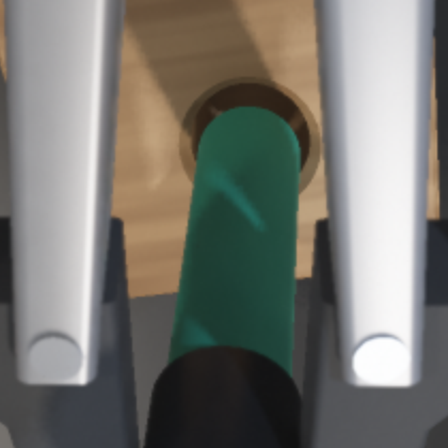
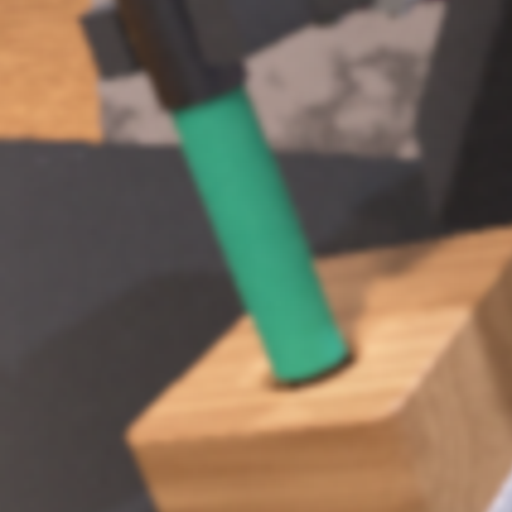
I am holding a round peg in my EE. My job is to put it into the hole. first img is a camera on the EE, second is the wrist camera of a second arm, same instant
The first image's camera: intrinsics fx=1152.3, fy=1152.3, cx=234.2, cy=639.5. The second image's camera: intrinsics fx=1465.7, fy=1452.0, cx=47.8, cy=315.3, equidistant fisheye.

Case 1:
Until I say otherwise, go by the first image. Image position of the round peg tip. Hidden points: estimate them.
[249, 156]
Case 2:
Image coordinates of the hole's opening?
[249, 148]
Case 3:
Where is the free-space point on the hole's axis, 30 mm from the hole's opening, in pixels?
[238, 271]
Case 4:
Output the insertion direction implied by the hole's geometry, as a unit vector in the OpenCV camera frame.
[0.06, -0.78, 0.62]
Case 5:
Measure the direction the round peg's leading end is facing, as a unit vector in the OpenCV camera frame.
[0.06, -0.78, 0.62]
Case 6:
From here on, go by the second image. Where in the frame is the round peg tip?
[308, 360]
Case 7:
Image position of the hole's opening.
[312, 366]
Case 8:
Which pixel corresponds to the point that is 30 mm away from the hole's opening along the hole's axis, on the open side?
[257, 221]
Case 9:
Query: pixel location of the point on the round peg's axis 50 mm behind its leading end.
[213, 113]
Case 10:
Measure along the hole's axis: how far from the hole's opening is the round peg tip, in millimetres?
1.6 mm
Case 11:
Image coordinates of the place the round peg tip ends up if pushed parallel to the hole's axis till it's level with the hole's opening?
[311, 367]
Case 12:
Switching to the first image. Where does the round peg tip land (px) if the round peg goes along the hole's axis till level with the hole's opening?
[249, 150]
